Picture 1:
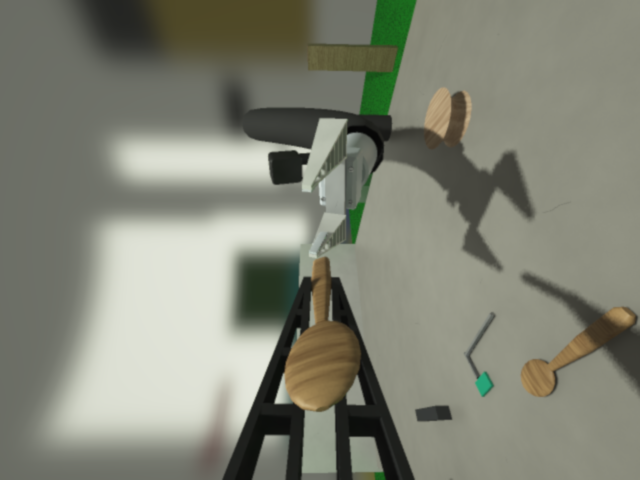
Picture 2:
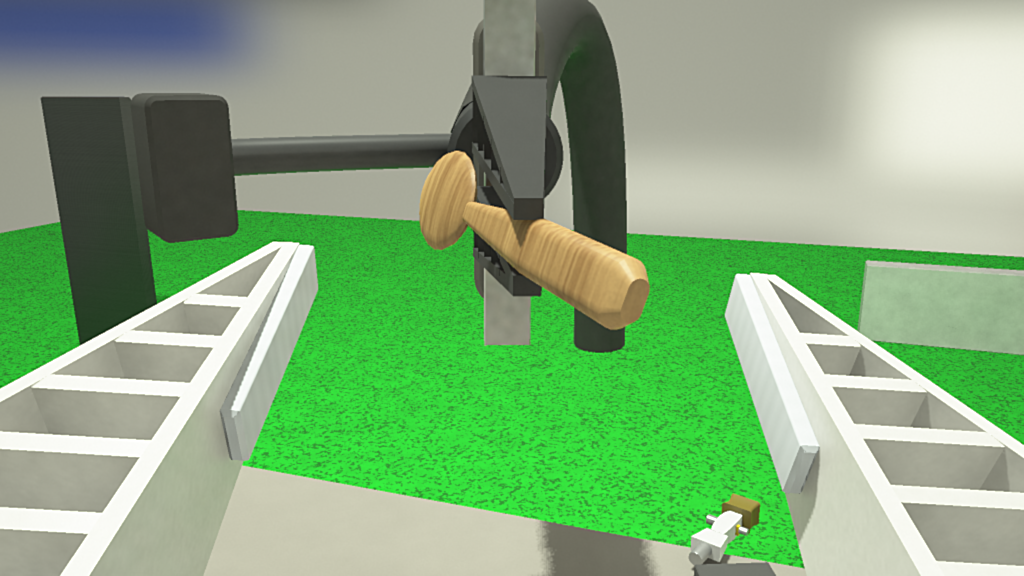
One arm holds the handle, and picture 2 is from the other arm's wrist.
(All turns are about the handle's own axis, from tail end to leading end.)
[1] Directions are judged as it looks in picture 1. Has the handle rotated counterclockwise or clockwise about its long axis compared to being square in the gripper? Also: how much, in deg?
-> 19 degrees counterclockwise
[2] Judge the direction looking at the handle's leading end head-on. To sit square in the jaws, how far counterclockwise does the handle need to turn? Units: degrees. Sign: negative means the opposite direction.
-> 19
